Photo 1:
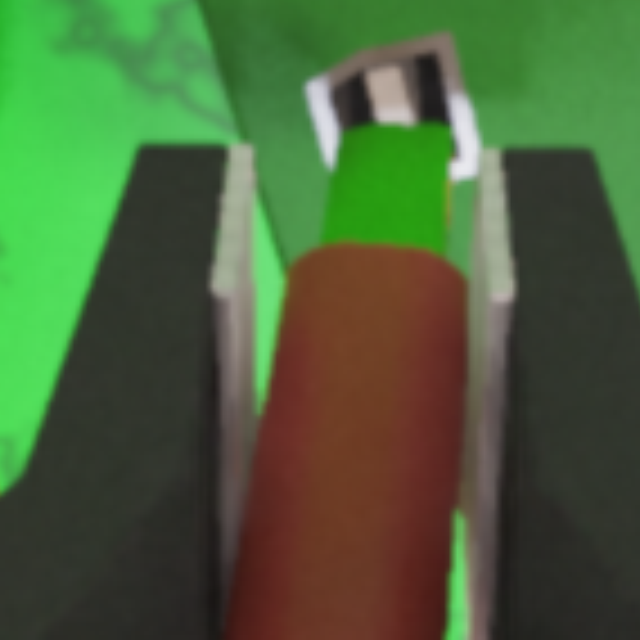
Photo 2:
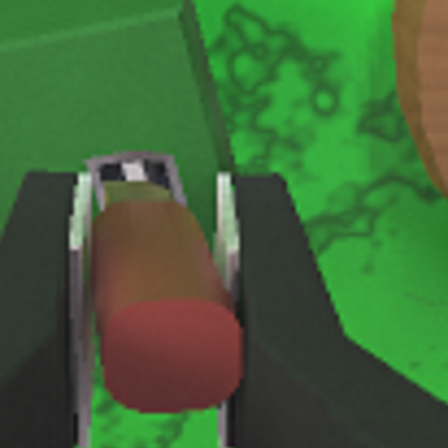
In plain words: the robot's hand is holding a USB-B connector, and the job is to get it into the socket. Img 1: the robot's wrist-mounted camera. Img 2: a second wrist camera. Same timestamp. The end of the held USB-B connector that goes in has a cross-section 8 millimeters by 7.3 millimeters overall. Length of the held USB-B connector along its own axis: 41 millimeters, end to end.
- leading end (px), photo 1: [394, 167]

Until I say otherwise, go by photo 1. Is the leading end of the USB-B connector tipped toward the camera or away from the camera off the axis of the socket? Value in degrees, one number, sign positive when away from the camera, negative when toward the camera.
-12

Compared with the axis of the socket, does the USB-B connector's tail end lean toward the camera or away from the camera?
away

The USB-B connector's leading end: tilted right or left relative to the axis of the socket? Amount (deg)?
5° right
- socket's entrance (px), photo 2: [138, 189]
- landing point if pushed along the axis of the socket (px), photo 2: [137, 188]
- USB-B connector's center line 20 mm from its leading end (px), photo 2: [151, 271]
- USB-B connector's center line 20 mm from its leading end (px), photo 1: [365, 405]
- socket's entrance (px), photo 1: [393, 118]
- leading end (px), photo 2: [136, 213]

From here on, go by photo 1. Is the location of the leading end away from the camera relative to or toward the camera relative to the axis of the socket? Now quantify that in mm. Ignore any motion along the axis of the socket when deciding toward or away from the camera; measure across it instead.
0.2 mm away

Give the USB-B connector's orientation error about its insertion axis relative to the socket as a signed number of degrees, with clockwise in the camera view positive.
14°

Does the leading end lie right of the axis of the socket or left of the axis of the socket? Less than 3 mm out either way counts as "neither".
neither

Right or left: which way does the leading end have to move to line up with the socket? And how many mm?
0.1 mm left
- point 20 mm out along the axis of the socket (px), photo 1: [395, 285]
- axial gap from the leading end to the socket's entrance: 6.2 mm
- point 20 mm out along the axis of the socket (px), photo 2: [135, 277]
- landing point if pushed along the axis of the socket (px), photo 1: [394, 120]

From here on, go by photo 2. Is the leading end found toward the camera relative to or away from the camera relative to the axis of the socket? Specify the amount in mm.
0.2 mm toward
